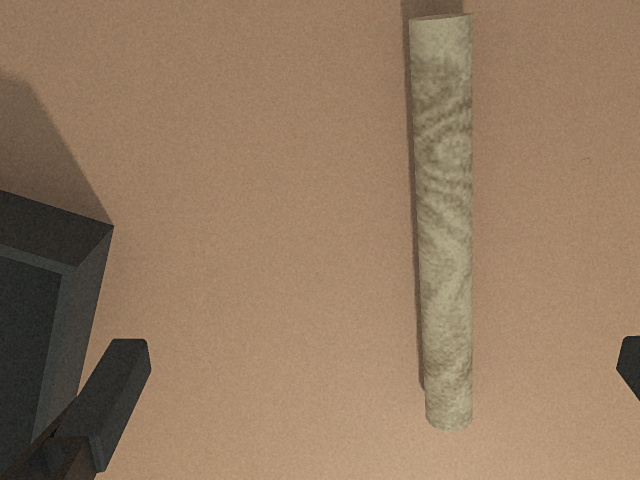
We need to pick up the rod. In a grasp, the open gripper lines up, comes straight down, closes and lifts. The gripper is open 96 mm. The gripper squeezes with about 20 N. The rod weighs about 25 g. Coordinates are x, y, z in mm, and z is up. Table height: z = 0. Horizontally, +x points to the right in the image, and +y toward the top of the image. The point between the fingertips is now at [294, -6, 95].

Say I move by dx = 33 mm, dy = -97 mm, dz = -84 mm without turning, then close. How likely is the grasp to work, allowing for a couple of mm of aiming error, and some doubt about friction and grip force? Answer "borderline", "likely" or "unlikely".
unlikely

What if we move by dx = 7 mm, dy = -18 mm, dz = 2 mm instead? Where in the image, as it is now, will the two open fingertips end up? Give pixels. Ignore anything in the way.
[190, 428] and [637, 428]

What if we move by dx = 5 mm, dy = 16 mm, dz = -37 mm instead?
[203, 217] and [584, 213]

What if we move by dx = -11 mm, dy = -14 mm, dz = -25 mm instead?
[140, 342] and [515, 340]

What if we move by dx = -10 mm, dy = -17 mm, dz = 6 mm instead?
[106, 436] and [566, 436]

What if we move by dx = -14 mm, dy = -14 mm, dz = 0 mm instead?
[93, 407] and [538, 406]

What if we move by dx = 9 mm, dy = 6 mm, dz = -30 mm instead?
[217, 265] and [603, 262]

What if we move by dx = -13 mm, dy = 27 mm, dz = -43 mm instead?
[136, 167] and [512, 163]
